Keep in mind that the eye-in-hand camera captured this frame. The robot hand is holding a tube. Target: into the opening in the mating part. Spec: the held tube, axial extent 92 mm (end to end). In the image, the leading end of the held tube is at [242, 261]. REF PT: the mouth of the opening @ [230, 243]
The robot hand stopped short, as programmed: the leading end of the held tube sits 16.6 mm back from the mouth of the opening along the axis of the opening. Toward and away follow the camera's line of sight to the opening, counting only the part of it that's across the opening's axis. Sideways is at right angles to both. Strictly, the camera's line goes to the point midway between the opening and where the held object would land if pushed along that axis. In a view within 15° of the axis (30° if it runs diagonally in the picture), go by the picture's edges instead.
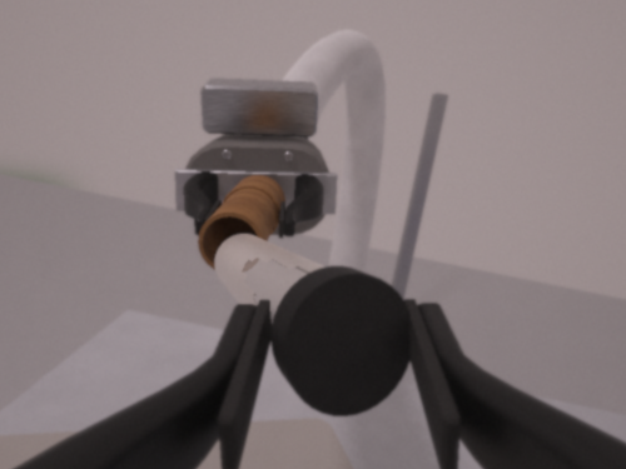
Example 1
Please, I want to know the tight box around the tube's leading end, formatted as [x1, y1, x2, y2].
[217, 236, 266, 286]

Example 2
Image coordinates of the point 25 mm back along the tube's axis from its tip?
[258, 273]

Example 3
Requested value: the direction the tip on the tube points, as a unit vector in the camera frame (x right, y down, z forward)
[-0.36, 0.00, 0.93]

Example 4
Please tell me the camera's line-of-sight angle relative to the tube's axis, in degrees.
14

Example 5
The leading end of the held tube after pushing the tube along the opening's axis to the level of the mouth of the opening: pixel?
[250, 245]

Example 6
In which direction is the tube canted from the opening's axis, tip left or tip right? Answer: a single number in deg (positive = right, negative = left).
-13

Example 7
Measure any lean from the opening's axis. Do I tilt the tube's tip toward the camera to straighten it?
Yes.

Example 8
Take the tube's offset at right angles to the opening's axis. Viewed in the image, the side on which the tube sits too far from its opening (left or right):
Right

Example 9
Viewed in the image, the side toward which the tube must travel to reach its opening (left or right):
Left
